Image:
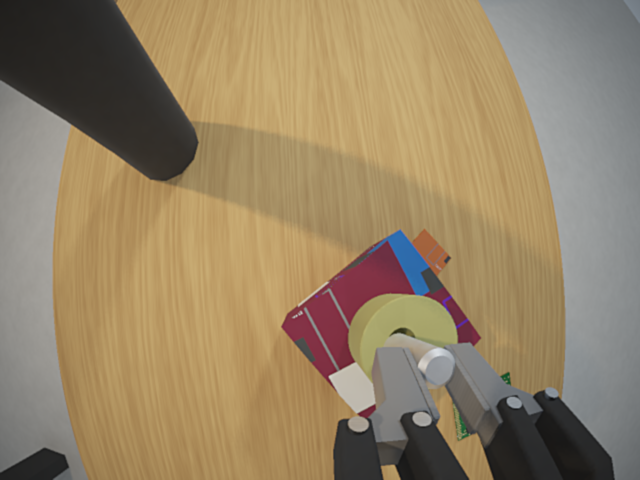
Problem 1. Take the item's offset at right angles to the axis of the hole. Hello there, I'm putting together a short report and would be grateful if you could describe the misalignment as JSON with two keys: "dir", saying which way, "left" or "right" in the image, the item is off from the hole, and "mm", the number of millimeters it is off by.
{"dir": "left", "mm": 4.9}
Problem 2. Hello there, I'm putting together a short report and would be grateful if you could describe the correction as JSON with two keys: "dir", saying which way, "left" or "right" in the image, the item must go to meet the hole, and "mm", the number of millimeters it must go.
{"dir": "right", "mm": 4.9}
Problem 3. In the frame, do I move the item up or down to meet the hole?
up
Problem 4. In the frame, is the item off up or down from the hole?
down
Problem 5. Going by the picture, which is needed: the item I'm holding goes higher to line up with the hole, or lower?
higher
